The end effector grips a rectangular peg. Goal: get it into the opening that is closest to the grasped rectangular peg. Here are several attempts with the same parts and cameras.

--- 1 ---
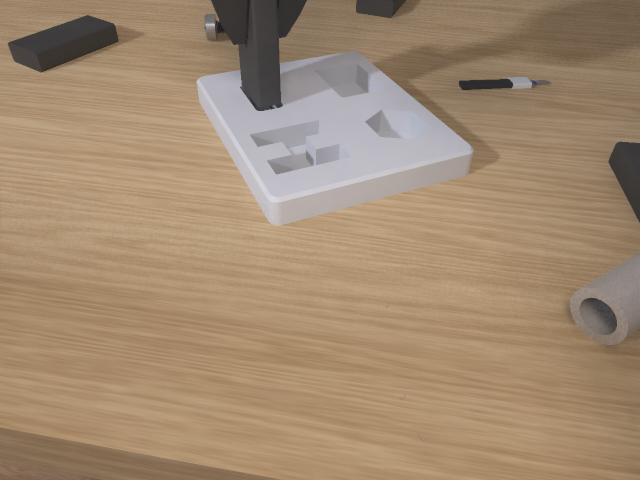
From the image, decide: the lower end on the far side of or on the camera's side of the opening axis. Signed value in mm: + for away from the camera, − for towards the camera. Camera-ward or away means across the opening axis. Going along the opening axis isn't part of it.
0.0

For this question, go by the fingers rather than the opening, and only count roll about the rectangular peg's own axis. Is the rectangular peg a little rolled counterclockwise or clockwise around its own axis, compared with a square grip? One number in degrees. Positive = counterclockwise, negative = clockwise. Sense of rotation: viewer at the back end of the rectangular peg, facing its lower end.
0

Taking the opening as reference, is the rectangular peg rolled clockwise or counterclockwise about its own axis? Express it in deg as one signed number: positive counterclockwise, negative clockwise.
0

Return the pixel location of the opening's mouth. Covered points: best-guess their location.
(261, 96)

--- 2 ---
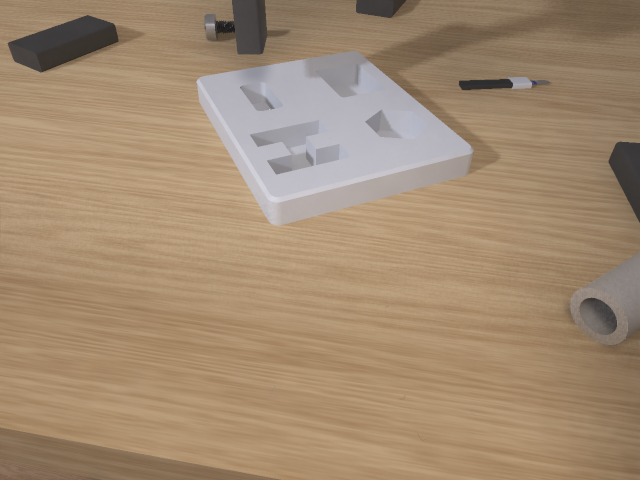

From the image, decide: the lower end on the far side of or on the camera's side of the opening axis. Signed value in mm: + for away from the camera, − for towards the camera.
+11.4

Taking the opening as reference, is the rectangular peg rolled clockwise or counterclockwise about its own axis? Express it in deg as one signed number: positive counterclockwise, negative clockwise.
-24

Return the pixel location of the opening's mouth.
(261, 96)

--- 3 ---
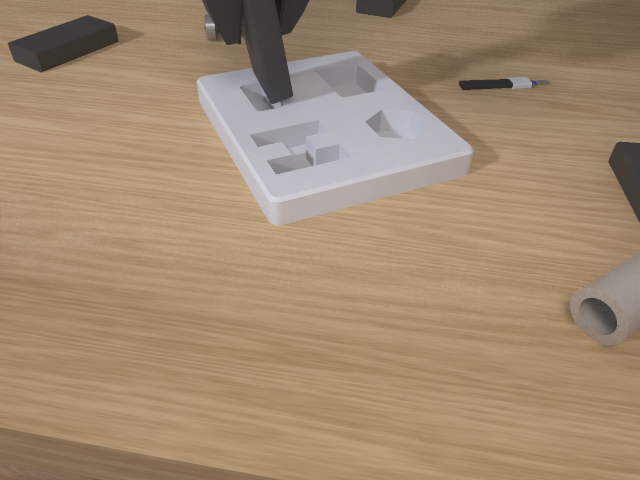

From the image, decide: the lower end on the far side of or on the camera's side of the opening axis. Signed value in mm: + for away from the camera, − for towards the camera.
+1.1

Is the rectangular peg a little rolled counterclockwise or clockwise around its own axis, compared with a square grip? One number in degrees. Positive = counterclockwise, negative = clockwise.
-5

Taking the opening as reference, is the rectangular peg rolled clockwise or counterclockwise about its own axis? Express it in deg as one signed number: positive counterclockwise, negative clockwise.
-1

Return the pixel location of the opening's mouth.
(261, 96)

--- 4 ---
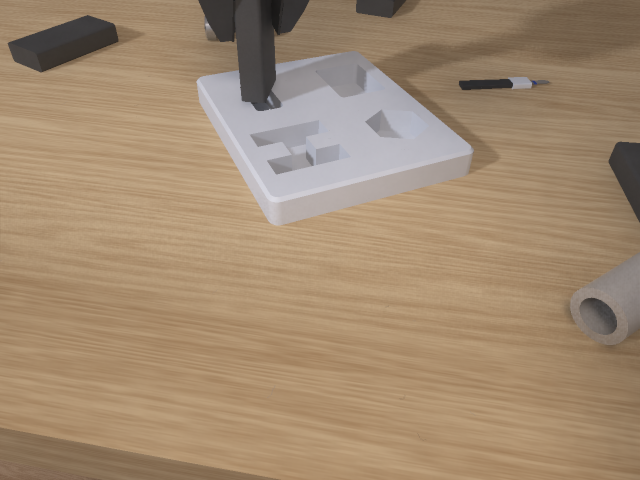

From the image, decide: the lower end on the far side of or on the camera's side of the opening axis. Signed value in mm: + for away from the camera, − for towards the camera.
+2.1

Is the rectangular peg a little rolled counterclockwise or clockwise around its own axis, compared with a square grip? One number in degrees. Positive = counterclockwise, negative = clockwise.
-32

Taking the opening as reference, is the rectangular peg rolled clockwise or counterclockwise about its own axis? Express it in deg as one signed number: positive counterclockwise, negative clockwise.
-32

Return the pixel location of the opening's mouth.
(261, 96)

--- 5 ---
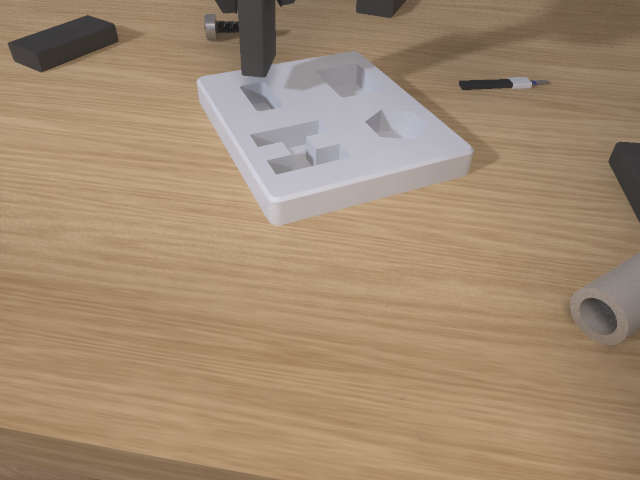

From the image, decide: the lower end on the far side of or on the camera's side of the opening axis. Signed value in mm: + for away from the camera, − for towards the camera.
+7.1

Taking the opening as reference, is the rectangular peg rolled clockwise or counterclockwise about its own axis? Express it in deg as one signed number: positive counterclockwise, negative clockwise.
-31

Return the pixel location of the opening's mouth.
(261, 96)

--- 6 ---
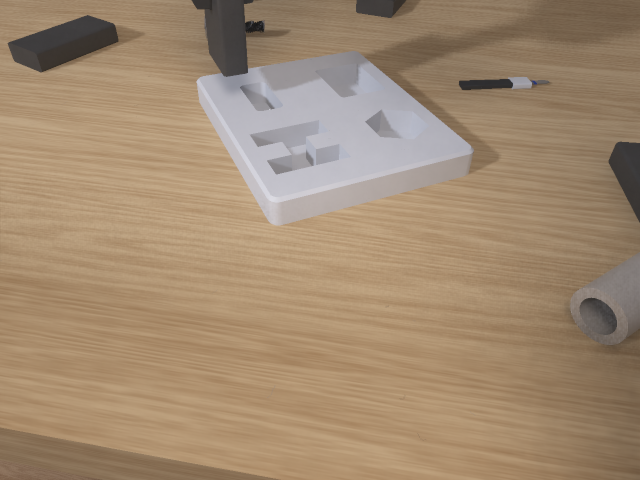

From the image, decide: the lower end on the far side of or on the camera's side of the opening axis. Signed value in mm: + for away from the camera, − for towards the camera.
+6.5

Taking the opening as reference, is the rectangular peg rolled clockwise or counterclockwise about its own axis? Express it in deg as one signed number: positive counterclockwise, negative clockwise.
0

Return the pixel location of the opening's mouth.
(261, 96)

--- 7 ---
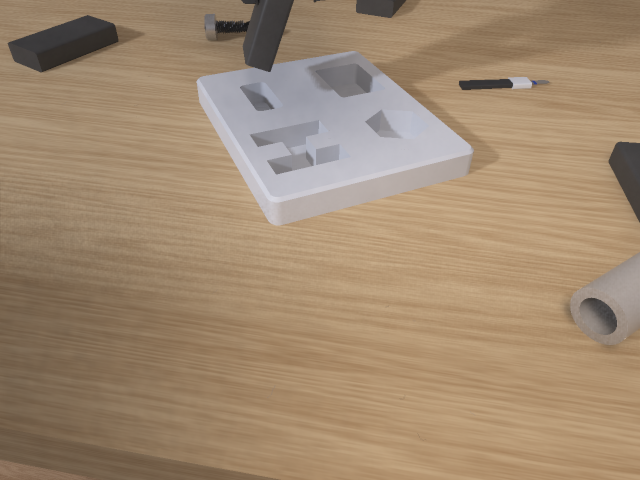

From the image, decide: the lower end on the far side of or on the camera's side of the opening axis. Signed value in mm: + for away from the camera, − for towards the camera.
-3.6

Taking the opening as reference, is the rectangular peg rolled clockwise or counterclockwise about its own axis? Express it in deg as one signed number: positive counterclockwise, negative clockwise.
-15

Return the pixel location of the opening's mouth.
(261, 96)

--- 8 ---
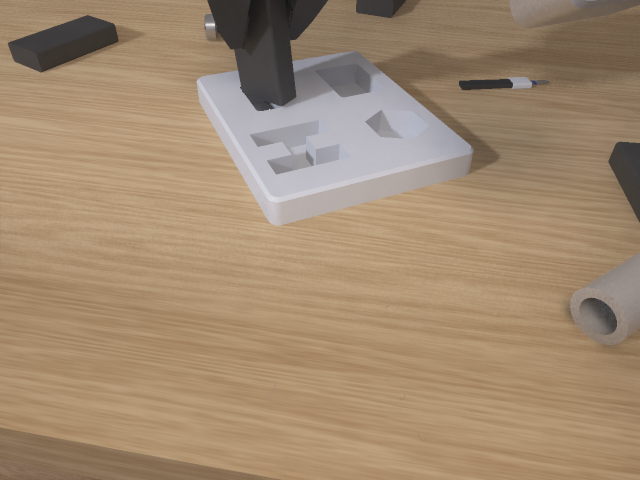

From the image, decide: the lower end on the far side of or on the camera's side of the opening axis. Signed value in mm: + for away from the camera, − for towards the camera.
-1.0

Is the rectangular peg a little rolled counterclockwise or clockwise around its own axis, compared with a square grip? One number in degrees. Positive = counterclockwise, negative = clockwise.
+28

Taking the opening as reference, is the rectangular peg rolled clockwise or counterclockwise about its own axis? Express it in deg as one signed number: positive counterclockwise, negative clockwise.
+28

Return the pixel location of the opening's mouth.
(261, 96)
